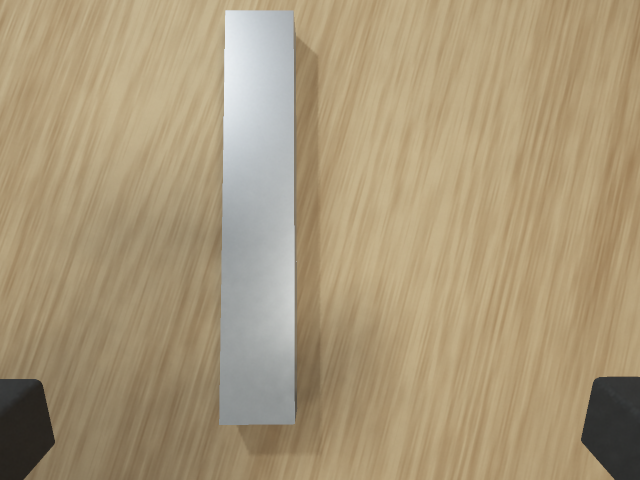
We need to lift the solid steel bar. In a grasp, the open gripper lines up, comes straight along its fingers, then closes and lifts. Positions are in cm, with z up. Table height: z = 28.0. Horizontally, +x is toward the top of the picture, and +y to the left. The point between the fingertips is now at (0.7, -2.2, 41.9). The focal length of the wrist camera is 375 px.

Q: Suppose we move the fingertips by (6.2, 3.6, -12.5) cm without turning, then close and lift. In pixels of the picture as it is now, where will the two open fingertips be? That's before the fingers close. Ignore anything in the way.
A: (156, 208) and (349, 208)

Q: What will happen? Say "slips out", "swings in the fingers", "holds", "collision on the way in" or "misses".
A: holds
